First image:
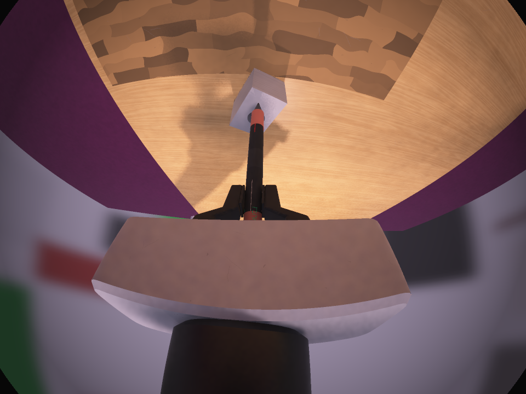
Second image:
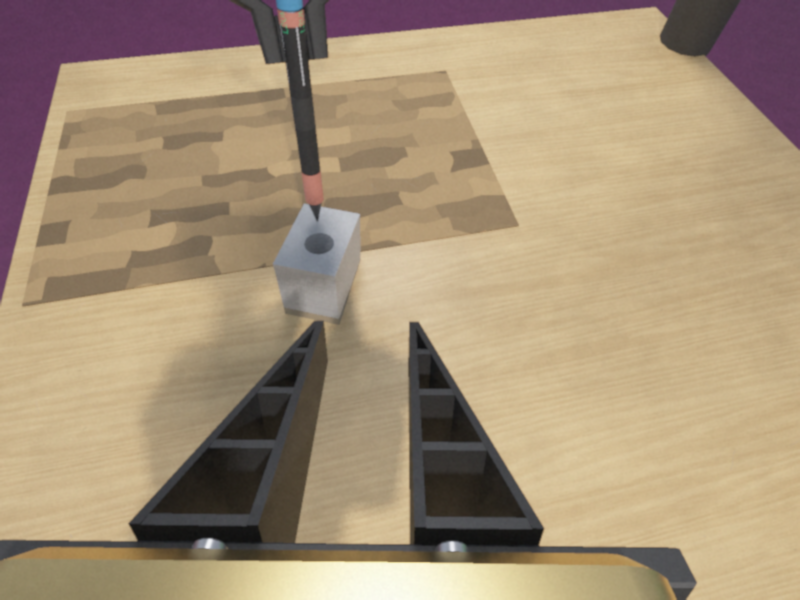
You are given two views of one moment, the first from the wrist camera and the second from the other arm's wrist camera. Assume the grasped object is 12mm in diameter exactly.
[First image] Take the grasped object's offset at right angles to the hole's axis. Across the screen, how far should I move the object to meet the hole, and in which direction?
1.5 mm to the left
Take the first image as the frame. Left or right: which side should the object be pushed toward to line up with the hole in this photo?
left
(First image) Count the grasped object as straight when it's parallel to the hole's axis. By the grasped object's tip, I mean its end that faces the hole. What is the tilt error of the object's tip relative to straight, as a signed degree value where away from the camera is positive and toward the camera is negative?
+2°
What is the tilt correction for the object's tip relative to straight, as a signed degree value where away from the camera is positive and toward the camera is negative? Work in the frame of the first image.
-2°
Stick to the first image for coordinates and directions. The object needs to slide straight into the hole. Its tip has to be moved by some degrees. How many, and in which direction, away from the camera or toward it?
2 degrees, toward the camera.
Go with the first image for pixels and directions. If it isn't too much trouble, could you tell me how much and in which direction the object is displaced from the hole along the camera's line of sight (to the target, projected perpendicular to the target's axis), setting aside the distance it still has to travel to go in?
21.3 mm toward the camera
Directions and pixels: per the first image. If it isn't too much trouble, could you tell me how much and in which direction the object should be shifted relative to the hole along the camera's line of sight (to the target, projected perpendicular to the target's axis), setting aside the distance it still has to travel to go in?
21.3 mm away from the camera
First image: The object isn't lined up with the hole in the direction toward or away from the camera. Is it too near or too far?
Too near
